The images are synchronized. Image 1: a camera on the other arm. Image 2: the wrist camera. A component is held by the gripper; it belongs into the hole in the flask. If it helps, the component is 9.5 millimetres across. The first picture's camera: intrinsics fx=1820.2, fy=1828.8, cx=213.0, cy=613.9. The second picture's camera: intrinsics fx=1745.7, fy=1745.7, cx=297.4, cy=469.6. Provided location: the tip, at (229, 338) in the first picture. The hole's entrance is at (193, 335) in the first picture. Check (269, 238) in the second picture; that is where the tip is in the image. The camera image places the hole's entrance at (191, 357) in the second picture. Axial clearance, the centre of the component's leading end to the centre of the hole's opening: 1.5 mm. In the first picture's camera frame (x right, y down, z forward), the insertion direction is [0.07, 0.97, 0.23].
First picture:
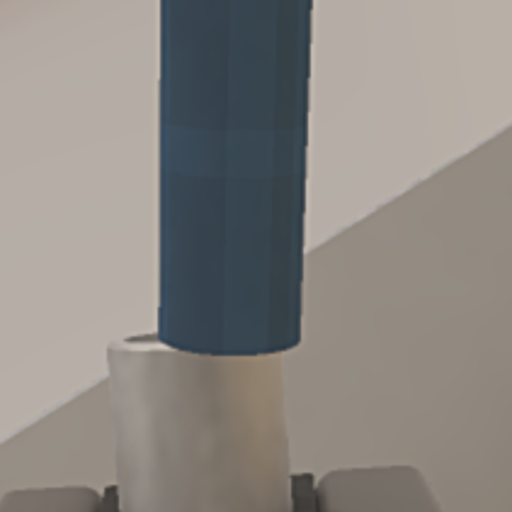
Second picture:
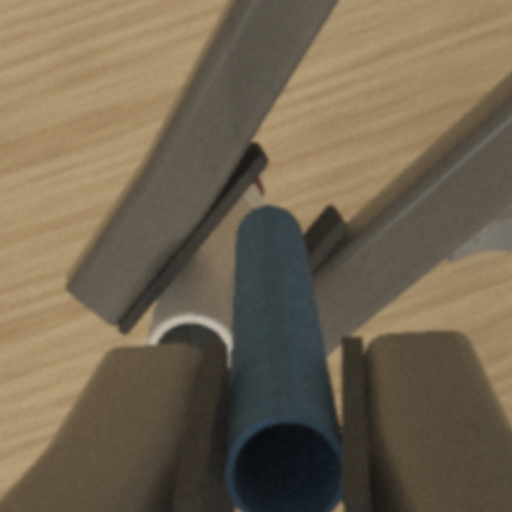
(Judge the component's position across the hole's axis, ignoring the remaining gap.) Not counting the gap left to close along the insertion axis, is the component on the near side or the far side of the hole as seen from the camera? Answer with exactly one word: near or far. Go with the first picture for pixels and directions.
near

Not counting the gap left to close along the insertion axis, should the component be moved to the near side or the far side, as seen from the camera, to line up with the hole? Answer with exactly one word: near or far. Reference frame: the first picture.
far

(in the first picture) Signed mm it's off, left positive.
-2.5 mm

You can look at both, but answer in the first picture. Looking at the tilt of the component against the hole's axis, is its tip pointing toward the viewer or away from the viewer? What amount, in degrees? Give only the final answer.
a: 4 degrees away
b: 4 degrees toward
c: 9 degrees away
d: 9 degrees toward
c

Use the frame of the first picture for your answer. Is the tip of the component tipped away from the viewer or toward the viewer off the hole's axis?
Away

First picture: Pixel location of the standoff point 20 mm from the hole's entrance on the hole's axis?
(174, 67)

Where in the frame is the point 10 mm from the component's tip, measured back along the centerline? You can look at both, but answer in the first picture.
(232, 184)

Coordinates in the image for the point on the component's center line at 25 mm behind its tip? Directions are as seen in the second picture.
(271, 269)

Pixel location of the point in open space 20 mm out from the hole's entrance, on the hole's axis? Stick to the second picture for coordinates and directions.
(182, 414)

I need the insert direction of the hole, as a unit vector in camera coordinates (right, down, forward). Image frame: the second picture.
[0.00, -0.45, 0.89]

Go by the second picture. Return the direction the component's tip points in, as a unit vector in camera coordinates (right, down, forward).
[-0.03, -0.28, 0.96]

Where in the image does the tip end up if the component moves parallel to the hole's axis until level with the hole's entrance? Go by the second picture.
(269, 235)

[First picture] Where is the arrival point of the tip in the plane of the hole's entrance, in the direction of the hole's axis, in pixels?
(230, 360)

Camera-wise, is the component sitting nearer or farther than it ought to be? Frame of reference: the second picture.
nearer
